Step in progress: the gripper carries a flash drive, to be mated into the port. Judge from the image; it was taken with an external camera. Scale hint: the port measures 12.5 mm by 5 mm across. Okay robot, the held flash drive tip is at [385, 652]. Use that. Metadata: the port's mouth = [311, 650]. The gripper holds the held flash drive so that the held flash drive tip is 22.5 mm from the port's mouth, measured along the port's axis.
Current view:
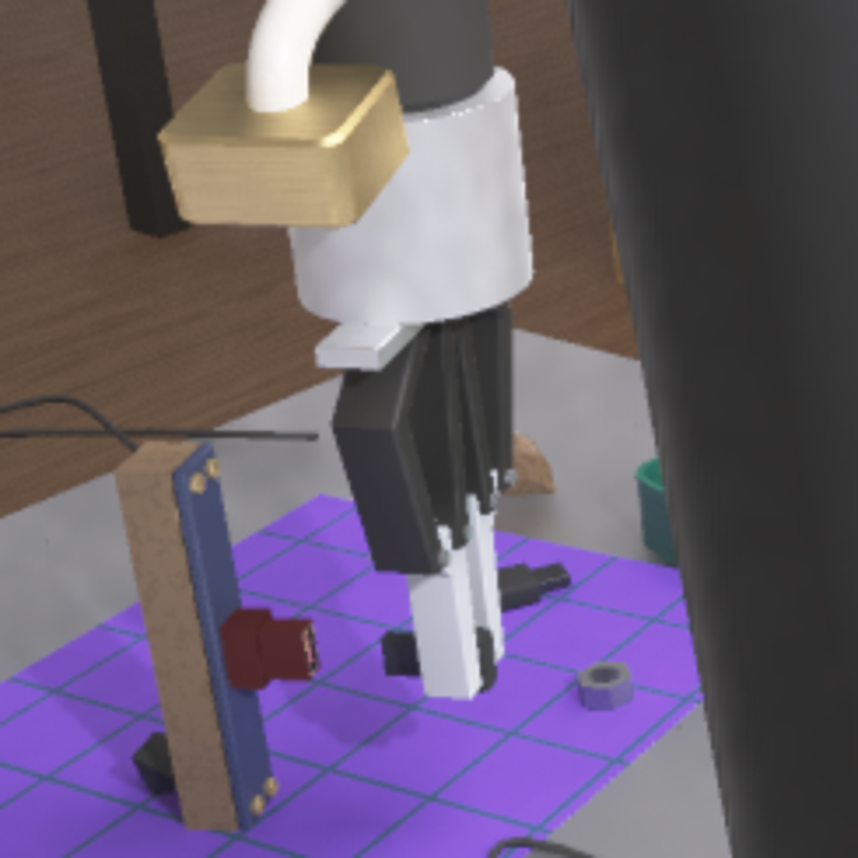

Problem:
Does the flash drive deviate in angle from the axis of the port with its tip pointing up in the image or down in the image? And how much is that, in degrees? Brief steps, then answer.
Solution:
Tip at [385, 652]
30 mm back along its center line: [486, 660]
If it were straight, that would be at [487, 655]
The difference has a component of 4.8 px down in the image
At about 3.62 px/mm, that's 4.8 / 3.62 = 1.3 mm
Its rear end leans asin(1.3 / 30) = 2° that way, so its tip points up in the image
=> Up, 2°
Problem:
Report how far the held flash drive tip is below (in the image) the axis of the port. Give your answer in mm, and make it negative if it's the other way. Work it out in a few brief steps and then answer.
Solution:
Tip at [385, 652], port at [311, 650]
Gap along the axis ≈ 22.5 mm
Pushed straight in, it lands at [310, 650]
Its miss has a component of 0.8 px down in the image
Scale that way ≈ 3.57 px/mm
Offset = 0.8 / 3.57 = 0.2 mm
=> 0.2
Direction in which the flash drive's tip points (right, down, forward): [-0.98, -0.04, 0.20]
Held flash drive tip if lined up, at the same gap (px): [386, 652]
